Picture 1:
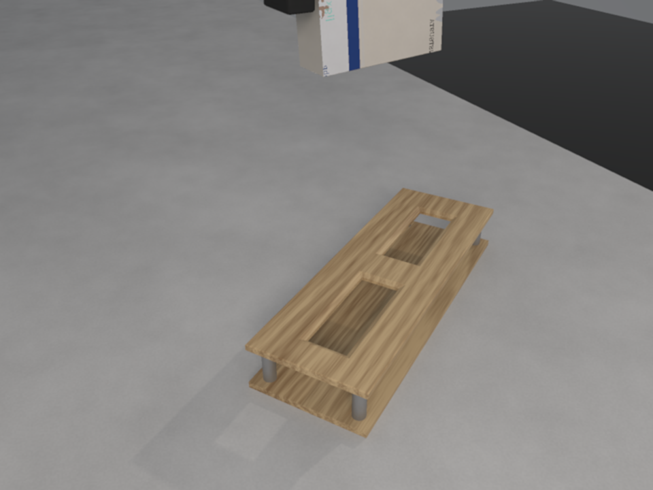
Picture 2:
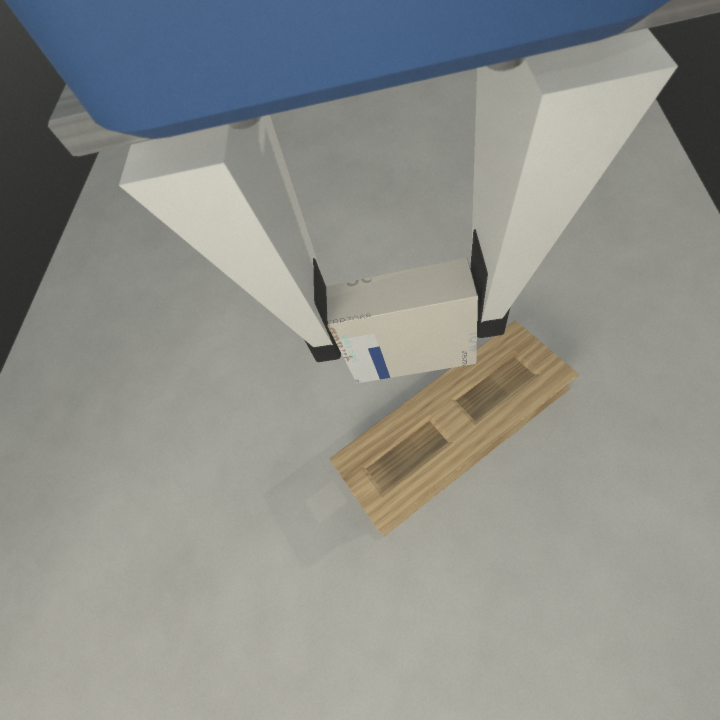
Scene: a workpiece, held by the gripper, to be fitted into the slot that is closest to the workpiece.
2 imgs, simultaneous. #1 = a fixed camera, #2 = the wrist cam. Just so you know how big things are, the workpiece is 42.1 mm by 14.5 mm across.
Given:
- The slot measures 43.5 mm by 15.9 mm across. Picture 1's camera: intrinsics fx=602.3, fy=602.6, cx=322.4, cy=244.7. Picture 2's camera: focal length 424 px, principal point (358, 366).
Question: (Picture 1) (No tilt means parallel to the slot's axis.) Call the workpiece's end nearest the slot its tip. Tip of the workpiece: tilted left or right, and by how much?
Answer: Right by 3°

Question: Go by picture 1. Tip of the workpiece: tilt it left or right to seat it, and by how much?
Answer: Left by 3°

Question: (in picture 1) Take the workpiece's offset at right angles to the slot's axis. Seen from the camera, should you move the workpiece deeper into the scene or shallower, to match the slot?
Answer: Shallower

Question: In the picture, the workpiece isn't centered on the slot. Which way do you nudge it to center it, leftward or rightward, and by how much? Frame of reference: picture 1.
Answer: Leftward, 2.9 mm

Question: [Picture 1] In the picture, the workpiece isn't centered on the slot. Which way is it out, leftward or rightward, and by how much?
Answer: Rightward, 2.9 mm

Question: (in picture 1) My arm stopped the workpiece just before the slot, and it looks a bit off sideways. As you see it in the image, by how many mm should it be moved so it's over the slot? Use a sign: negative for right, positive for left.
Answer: +2.9 mm
